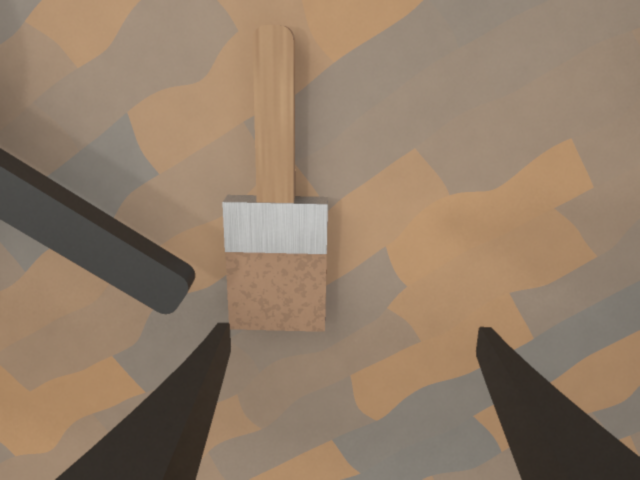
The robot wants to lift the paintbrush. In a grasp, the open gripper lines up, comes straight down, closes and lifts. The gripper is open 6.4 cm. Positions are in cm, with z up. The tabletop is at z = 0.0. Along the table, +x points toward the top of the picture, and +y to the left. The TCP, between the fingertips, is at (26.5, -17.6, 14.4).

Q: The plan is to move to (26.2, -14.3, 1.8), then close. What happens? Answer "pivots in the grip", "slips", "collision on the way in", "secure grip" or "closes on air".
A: closes on air

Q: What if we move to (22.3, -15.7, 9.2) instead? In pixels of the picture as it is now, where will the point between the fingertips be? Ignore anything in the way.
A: (297, 364)

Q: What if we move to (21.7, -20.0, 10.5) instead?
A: (416, 399)

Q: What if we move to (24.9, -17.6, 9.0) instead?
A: (347, 300)
